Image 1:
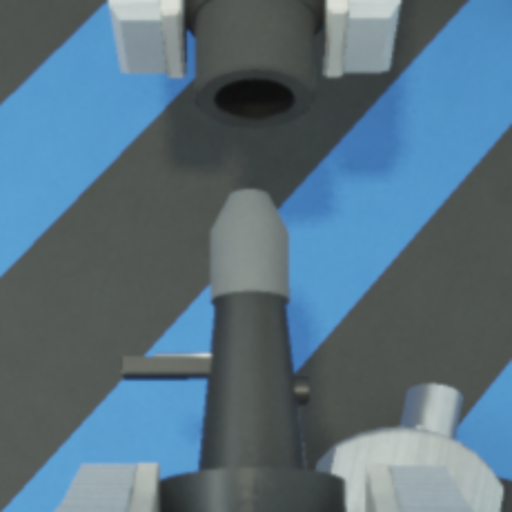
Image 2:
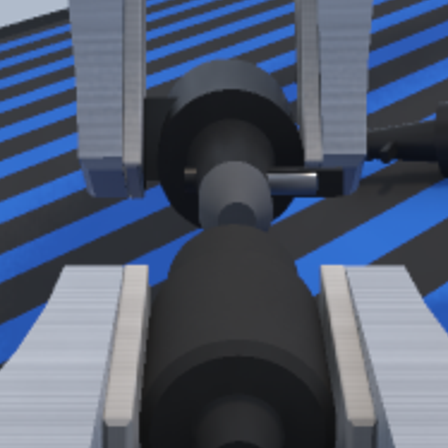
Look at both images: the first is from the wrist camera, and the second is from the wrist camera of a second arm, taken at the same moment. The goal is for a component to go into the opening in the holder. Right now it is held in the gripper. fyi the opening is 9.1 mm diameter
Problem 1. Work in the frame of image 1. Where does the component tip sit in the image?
(249, 196)
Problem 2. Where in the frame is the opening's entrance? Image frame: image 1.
(254, 100)
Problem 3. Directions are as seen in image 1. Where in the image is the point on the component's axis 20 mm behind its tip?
(250, 369)
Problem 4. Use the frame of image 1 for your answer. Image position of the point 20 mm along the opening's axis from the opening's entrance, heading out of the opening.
(254, 256)
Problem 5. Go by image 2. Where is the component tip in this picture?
(236, 221)
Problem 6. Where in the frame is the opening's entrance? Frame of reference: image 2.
(233, 285)
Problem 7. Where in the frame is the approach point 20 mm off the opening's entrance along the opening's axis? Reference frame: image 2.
(230, 220)
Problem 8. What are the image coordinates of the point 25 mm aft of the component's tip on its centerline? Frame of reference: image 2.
(232, 174)
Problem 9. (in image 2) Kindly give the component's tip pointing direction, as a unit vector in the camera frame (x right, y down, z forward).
[0.01, 0.23, -0.97]
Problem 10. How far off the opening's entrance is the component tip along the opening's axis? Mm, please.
13.7 mm
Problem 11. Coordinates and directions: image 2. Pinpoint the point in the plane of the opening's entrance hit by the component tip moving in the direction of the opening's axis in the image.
(238, 266)
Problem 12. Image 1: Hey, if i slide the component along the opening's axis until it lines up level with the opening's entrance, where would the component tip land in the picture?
(249, 90)
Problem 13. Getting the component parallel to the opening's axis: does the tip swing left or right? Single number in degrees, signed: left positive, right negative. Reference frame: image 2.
+0.8
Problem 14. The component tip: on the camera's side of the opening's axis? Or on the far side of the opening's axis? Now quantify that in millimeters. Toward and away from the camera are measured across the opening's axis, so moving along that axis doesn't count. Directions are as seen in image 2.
2.2 mm to the camera's side
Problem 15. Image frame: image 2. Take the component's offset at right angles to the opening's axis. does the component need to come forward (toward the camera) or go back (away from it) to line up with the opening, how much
back, 2.2 mm
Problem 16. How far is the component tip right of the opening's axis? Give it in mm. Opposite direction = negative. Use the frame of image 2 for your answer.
+0.7
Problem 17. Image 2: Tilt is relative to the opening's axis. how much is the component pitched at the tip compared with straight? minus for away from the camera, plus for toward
+6.2°
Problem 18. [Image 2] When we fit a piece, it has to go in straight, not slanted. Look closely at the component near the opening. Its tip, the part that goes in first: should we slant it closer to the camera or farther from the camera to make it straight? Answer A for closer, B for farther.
B
